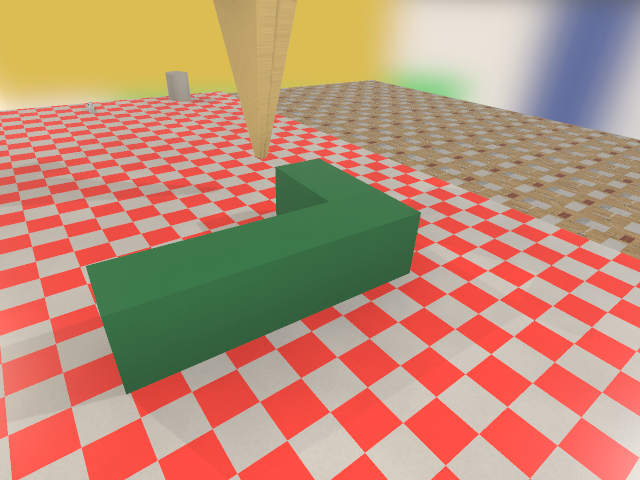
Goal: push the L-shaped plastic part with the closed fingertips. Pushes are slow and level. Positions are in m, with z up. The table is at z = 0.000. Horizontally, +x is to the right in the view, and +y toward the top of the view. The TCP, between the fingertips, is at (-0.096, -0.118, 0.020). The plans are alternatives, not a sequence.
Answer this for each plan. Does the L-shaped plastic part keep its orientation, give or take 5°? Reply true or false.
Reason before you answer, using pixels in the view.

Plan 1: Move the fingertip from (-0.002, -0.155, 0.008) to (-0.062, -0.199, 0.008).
Center of mass: (293, 247)
Path: (434, 210) to (317, 253)
The line of the push goes through the center of mass.
That leaves almost no lever to turn it.
Answer: true

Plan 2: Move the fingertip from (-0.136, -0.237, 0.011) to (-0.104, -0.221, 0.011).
Center of mass: (293, 247)
Path: (92, 303) to (204, 275)
Looking along the push, its line passes 0.001 m left of the center of mass.
That leaves almost no lever to turn it.
Answer: true

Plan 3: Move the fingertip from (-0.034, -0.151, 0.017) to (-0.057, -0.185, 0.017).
Center of mass: (293, 247)
Path: (373, 189) to (331, 219)
Looking along the push, its line passes 0.001 m left of the center of mass.
That leaves almost no lever to turn it.
Answer: true

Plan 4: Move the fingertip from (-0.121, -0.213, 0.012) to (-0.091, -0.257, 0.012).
Center of mass: (293, 247)
Path: (163, 259) to (215, 349)
Looking along the push, its line passes 0.045 m right of the center of mass.
Pushing on the right turns it counterclockwise.
Answer: false

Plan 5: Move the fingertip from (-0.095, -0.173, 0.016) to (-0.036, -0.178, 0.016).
Center of mass: (293, 247)
Path: (248, 207) to (376, 216)
Looking along the push, its line passes 0.030 m left of the center of mass.
Pushing on the left turns it clockwise.
Answer: false

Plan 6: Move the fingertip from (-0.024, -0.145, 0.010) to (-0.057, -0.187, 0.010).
Center of mass: (293, 247)
Path: (389, 198) to (329, 235)
The line of the push goes through the center of mass.
That leaves almost no lever to turn it.
Answer: true
